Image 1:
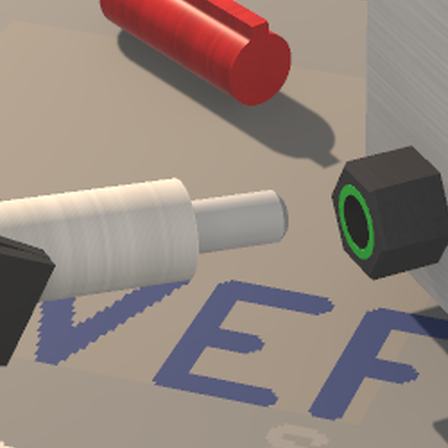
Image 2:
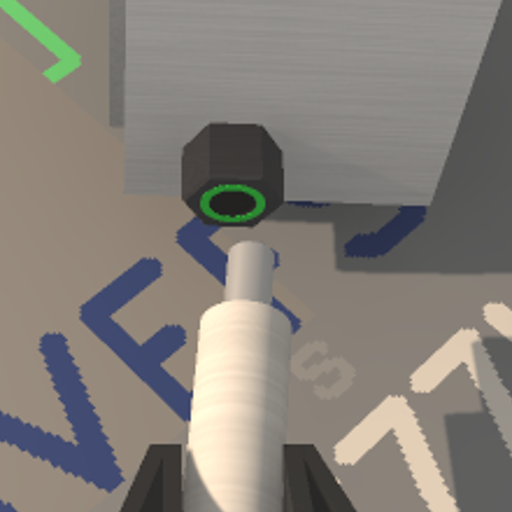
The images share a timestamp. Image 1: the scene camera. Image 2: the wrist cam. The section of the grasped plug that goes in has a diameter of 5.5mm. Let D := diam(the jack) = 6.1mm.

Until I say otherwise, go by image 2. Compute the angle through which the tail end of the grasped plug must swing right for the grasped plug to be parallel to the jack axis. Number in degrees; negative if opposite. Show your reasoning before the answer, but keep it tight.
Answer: Tip at (251, 249)
30 mm back along its center line: (234, 477)
If it were straight, that would be at (254, 487)
The difference has a component of 20.0 px left
At about 9.42 px/mm, that's 20.0 / 9.42 = 2.1 mm
Its tail end leans asin(2.1 / 30) = 4° that way, so its tip points right
Final answer: 4
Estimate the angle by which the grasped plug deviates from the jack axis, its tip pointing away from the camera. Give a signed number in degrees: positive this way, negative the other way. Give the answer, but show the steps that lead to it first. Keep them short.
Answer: Tip at (251, 249)
30 mm back along its center line: (234, 477)
If it were straight, that would be at (254, 487)
The difference has a component of 8.7 px toward the camera
At about 3.71 px/mm, that's 8.7 / 3.71 = 2.3 mm
Its tail end leans asin(2.3 / 30) = 4° that way, so its tip points away from the camera
Final answer: 4
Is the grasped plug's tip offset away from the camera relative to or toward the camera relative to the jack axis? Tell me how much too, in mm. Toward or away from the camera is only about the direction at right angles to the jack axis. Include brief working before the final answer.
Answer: Image 2: tip at (251, 249), jack at (232, 203)
Image 1: tip at (281, 215), jack at (356, 222)
Let g be the gap along the axis, d the offset away from image 2's camera, and s the offset to the right in image 2
s ≈ 2.3 mm
In image 2 it looks 5.5 mm out along the axis: 0.82 g + 0.57 d = 5.5
In image 1 it looks -2.6 mm across the axis (down is positive): 0.87 d + 0.5 s = -2.6
Solving: g = 9.7 mm, d = -4.3 mm
Final answer: toward, 4.3 mm
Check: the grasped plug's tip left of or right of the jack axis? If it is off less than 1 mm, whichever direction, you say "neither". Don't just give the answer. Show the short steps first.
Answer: Tip at (251, 249), jack at (232, 203)
Gap along the axis ≈ 9.7 mm
Pushed straight in, it lands at (251, 183)
Its miss has a component of 18.4 px right
Scale that way ≈ 8.02 px/mm
Offset = 18.4 / 8.02 = 2.3 mm
Final answer: right
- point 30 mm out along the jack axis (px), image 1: (94, 289)
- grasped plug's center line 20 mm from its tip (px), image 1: (97, 241)
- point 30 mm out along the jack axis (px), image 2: (233, 421)
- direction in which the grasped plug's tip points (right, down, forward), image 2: [0.10, -0.79, 0.61]
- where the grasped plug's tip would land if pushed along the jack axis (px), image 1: (365, 193)
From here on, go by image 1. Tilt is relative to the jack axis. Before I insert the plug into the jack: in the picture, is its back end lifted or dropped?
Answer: Lifted
